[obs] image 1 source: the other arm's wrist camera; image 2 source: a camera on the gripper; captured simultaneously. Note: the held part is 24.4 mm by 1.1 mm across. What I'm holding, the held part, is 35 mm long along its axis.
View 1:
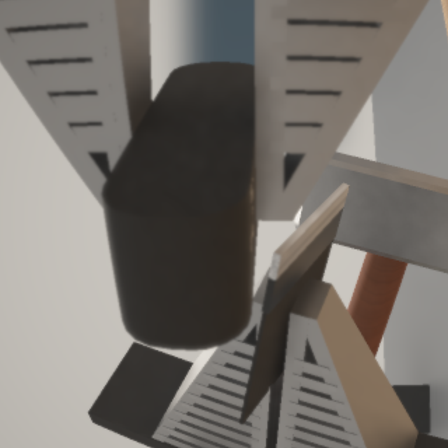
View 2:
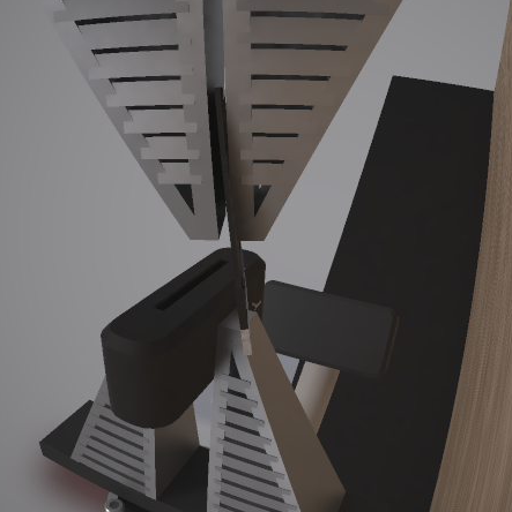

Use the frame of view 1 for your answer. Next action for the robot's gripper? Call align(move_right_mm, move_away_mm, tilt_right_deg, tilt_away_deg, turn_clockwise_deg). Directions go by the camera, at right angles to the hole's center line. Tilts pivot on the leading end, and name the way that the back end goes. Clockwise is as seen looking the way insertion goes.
align(-15.7, -10.4, 9, -2, 27)
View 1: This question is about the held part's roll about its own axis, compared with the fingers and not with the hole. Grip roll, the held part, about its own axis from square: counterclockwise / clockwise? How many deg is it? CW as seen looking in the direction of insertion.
7 degrees counterclockwise
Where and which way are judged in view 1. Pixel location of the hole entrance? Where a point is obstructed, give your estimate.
(198, 241)
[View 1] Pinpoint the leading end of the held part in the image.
(316, 214)
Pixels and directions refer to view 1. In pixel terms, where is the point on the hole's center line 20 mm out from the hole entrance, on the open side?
(207, 357)
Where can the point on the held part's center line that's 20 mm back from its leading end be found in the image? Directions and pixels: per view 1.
(290, 318)
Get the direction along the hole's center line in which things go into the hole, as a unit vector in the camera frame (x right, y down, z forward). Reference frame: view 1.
[0.02, -0.86, -0.50]
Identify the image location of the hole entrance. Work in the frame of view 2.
(195, 281)
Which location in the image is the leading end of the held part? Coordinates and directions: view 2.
(245, 315)
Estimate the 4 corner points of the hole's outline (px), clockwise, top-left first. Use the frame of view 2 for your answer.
(154, 306), (222, 258), (229, 260), (163, 309)
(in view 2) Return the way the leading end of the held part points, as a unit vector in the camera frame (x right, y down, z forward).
[0.06, 0.95, 0.30]
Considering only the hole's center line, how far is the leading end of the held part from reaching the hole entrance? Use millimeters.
2.3 mm
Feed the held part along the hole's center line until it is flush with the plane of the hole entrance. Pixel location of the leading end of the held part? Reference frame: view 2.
(244, 327)
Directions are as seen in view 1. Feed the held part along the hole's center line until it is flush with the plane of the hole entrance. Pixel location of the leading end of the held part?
(316, 200)
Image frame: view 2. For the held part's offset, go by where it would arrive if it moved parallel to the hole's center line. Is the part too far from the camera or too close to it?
Too close to the camera, by 16.7 mm.
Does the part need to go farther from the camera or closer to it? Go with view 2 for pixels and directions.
Farther from the camera, by 16.7 mm.
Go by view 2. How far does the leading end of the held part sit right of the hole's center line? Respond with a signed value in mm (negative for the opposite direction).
8.6
